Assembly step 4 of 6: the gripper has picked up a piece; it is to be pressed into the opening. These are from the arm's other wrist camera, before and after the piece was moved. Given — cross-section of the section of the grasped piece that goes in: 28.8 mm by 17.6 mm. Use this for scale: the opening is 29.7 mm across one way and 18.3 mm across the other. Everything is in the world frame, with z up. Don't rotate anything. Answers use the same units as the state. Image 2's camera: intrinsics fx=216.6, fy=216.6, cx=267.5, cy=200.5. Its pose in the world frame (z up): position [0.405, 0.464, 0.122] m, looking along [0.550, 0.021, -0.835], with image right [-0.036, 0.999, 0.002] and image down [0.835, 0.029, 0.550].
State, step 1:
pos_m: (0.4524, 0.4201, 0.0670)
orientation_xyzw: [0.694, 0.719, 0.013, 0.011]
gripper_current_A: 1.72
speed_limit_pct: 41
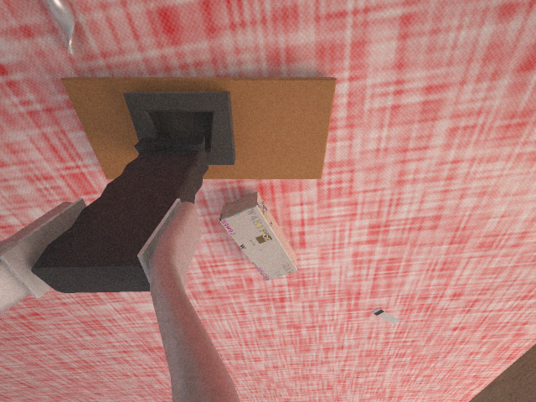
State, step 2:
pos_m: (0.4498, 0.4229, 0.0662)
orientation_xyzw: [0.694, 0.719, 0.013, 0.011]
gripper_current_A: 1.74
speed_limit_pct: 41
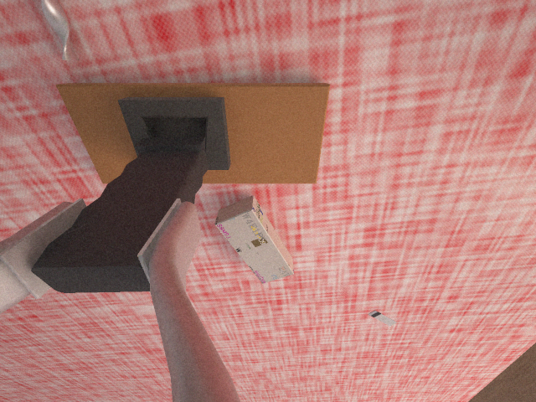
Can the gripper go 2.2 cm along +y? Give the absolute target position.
(0.4498, 0.4449, 0.0662)
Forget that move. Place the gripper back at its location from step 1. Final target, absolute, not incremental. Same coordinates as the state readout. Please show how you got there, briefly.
Now at (0.4498, 0.4229, 0.0662)
Move by (0.0026, -0.0028, 0.0008)
x: 0.4498 + 0.0026 = 0.4524
y: 0.4229 - 0.0028 = 0.4201
z: 0.0662 + 0.0008 = 0.0670
Answer: (0.4524, 0.4201, 0.0670)
